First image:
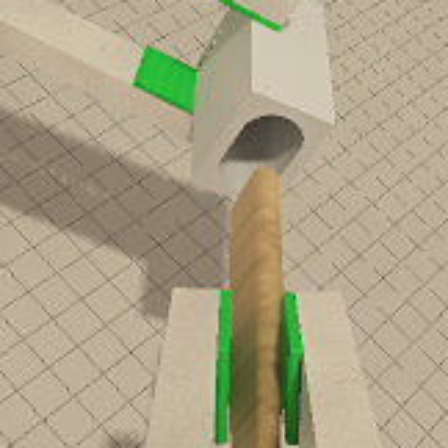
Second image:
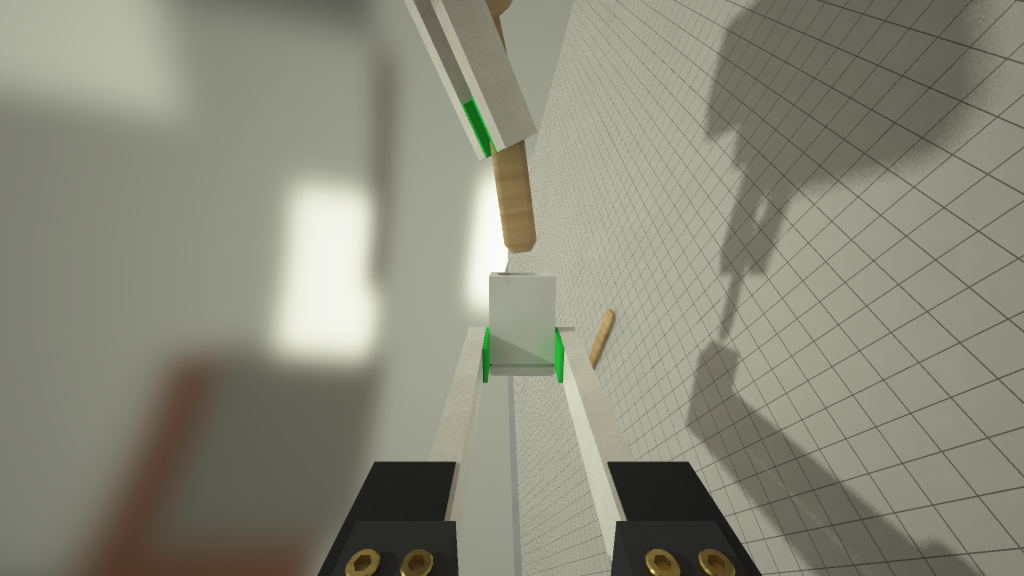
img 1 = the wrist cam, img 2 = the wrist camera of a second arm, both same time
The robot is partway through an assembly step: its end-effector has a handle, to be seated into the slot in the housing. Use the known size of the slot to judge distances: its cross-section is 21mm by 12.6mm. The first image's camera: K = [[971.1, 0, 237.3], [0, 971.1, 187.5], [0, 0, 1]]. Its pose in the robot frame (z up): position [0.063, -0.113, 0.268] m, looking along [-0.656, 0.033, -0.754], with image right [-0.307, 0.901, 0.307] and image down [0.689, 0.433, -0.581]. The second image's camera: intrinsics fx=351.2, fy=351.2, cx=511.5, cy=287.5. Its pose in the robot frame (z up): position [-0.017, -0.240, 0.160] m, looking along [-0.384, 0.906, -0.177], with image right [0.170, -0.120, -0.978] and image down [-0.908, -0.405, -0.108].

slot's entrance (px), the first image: (260, 154)
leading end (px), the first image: (254, 184)
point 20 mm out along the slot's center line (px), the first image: (261, 228)
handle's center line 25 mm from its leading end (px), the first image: (255, 269)
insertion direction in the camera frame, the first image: [0.01, -0.70, 0.72]
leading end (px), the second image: (521, 252)
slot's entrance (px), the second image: (521, 273)
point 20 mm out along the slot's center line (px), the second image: (522, 225)
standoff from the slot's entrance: 9.2 mm
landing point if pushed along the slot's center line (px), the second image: (521, 274)
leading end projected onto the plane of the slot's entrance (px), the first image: (254, 151)
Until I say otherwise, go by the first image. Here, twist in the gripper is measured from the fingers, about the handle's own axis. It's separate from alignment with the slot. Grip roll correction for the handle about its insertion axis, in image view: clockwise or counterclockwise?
counterclockwise
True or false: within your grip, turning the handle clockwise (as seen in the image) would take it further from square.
True
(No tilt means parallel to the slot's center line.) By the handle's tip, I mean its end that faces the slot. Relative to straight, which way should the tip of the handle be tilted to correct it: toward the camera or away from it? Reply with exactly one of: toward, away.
toward
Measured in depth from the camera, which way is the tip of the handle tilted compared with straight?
Away from the camera
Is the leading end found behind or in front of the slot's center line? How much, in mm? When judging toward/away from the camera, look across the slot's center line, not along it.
0.8 mm in front
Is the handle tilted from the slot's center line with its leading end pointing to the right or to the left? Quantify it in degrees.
0.1° right
